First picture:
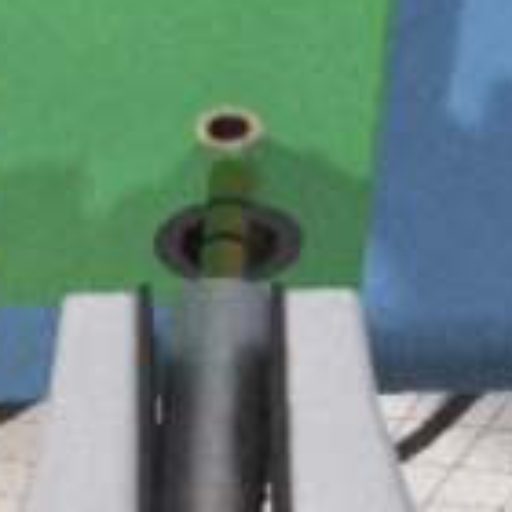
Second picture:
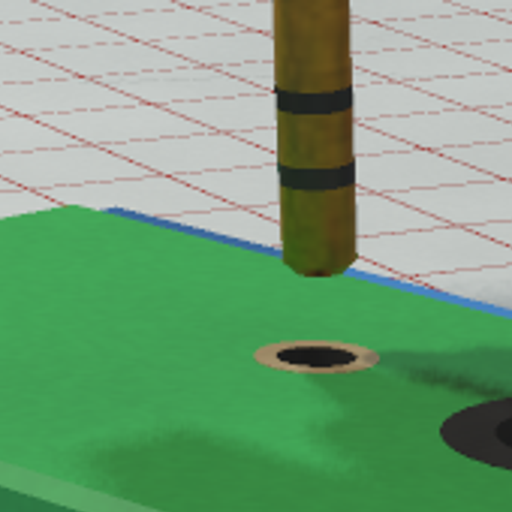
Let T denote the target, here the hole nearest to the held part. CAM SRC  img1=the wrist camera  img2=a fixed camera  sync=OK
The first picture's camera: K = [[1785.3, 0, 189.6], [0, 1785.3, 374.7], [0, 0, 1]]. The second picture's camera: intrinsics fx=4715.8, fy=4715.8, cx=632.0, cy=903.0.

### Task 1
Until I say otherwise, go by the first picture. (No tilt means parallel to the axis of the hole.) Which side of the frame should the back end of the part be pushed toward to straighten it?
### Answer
Right
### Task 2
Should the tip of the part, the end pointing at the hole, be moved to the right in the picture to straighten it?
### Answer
No
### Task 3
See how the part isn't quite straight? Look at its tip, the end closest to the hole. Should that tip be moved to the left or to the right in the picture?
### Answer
Left
